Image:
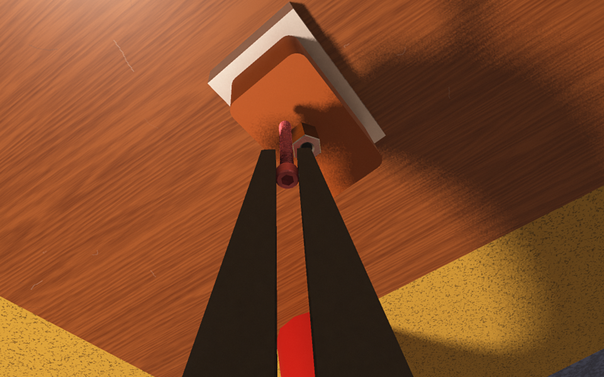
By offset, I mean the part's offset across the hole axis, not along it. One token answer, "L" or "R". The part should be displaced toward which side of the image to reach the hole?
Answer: R

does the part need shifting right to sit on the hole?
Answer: yes

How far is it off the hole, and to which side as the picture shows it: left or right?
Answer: 6.7 mm to the left

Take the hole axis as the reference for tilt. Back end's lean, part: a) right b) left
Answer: b

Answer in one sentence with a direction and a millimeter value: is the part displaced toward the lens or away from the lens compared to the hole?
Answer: It is displaced 17.3 mm toward the lens.

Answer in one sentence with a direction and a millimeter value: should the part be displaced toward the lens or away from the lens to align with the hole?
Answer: It should be displaced 17.3 mm away from the lens.

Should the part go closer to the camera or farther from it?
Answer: Farther
